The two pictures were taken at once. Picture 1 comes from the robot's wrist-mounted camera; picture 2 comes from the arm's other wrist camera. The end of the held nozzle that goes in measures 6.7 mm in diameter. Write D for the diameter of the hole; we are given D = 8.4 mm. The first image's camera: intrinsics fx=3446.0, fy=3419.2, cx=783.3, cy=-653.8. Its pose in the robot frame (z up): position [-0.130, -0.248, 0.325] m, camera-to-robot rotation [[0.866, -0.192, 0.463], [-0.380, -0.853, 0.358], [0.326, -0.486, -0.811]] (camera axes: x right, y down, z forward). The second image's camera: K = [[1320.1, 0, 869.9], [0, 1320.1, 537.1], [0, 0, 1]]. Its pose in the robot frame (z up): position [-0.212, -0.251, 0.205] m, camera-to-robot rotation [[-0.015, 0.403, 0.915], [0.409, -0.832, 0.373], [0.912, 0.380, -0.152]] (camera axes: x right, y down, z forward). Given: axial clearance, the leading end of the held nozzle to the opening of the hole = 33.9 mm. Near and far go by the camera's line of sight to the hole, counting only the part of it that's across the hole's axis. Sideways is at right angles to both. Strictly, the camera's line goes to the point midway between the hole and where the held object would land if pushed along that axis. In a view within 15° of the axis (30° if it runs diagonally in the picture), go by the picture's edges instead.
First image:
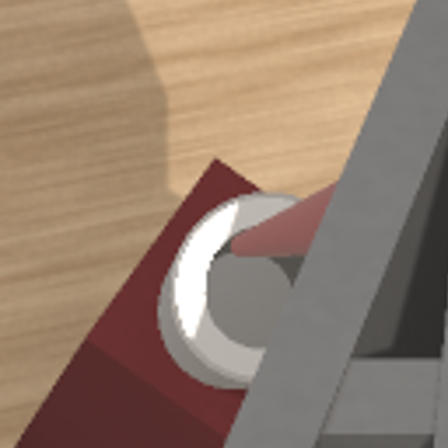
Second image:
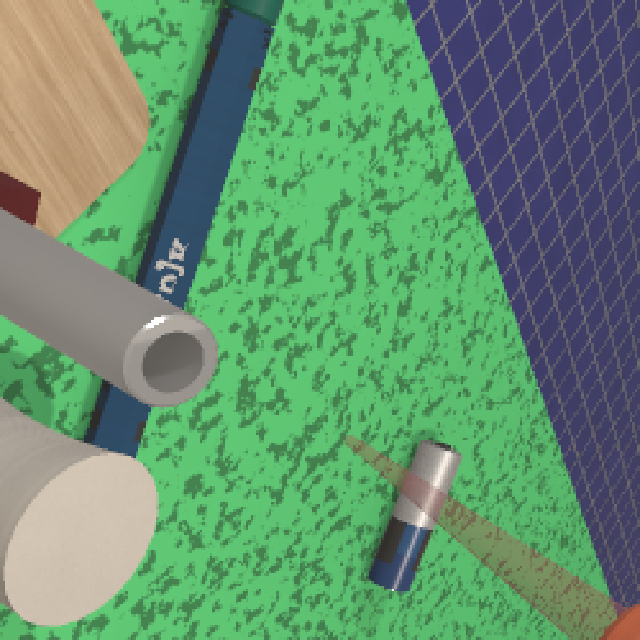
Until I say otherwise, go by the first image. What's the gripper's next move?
Tilt the held nozzle's rear end 13.7° to the left, pivoting on its leading end. Move the held nozzle 3.0 mm to the right and 1.2 mm toward the bottom of the picture. Then slide it straight in.
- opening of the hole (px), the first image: (265, 286)
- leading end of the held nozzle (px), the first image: (241, 245)
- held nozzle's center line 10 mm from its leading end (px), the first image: (290, 232)
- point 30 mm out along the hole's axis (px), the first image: (288, 269)
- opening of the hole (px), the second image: (173, 362)
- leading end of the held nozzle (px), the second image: (348, 439)
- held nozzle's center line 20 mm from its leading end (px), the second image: (475, 533)
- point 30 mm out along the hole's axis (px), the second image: (325, 451)
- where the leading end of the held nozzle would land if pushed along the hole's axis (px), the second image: (174, 338)
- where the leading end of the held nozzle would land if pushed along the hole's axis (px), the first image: (221, 268)
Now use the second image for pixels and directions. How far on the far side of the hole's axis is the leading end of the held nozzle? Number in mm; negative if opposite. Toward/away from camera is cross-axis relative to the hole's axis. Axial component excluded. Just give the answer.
-1.9
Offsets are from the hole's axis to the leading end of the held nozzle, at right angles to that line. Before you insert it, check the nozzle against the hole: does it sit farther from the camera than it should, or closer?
Closer
